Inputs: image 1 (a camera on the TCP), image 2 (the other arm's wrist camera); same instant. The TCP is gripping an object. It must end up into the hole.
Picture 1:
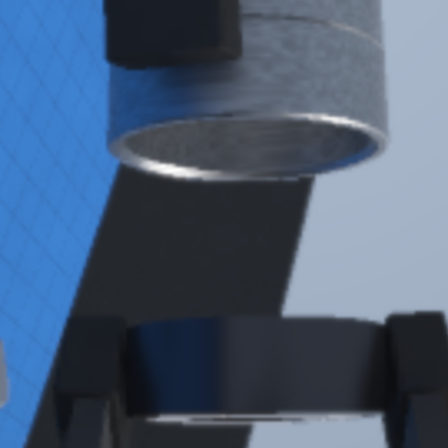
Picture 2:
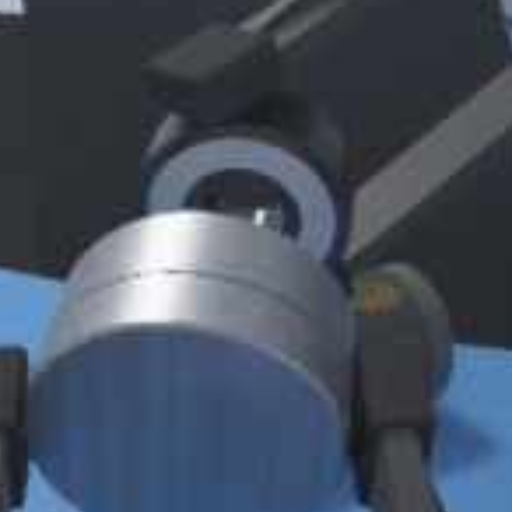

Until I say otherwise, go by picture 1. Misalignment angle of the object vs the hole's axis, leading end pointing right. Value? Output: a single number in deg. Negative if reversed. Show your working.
Leading end at [256, 332]
10 mm back along its center line: [257, 402]
If it were straight, that would be at [257, 402]
The difference has a component of 0.0 px left
At about 7.27 px/mm, that's 0.0 / 7.27 = 0.0 mm
Its back end leans asin(0.0 / 10) = 0° that way
Final answer: 0
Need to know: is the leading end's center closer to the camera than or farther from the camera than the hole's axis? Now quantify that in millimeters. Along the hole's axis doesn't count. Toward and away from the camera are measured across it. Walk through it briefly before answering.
Picture 1: leading end at [256, 332], hole at [248, 152]
Picture 2: leading end at [240, 219], hole at [206, 331]
Let g be the gap along the axis, d the offset away from picture 1's camera, and s the offset to the right in picture 1
s ≈ 0.9 mm
In picture 1 it looks 25.6 mm out along the axis: 0.97 g + 0.23 d = 25.6
In picture 2 it looks 1.9 mm across the axis (right is positive): -0.9 d - 0.43 s = 1.9
Solving: g = 27.0 mm, d = -2.5 mm
Final answer: 2.5 mm closer
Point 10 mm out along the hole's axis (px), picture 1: [248, 218]
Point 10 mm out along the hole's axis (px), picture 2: [214, 289]
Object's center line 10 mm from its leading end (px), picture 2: [249, 185]
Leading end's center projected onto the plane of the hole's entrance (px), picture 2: [221, 324]
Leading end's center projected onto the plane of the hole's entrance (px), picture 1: [253, 148]
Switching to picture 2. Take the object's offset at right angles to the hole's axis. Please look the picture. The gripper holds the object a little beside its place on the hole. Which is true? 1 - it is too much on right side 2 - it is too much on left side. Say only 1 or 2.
1
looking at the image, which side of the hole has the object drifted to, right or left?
right
